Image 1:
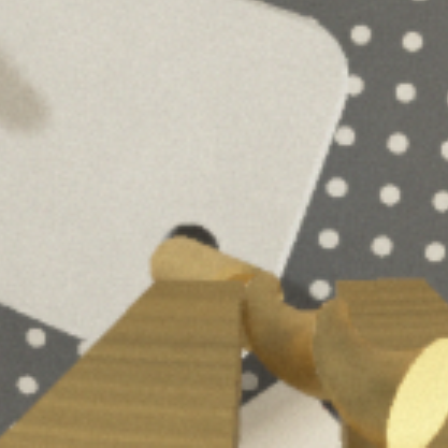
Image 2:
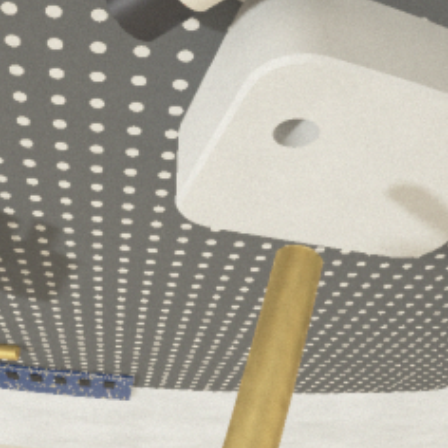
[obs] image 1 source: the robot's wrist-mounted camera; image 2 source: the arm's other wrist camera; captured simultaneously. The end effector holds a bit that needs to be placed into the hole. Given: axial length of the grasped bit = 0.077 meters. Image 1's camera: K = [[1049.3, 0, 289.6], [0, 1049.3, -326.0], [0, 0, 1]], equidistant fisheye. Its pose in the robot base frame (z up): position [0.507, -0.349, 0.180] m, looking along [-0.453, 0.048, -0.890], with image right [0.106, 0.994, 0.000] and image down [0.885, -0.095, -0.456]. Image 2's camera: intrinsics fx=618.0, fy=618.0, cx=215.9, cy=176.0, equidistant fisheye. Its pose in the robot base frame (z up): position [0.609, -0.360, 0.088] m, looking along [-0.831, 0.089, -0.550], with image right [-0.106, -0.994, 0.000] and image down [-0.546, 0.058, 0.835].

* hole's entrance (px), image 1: [189, 252]
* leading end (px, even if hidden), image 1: [179, 266]
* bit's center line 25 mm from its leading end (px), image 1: [222, 291]
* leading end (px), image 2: [300, 254]
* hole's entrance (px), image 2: [296, 133]
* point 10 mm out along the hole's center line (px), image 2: [300, 179]
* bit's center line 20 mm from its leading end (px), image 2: [271, 370]
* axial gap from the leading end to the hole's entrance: 24 mm
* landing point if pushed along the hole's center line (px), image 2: [290, 133]
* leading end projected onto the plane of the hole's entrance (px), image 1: [196, 252]
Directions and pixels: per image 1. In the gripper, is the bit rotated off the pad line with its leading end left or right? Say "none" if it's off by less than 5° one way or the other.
left
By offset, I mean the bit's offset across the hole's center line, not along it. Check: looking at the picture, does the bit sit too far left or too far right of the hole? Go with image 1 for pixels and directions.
Too far right
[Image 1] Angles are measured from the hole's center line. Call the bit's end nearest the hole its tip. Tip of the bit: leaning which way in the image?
Left
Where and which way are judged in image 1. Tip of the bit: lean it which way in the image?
Right
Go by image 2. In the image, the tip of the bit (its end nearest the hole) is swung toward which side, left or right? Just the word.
right
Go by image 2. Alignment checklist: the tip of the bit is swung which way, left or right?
right
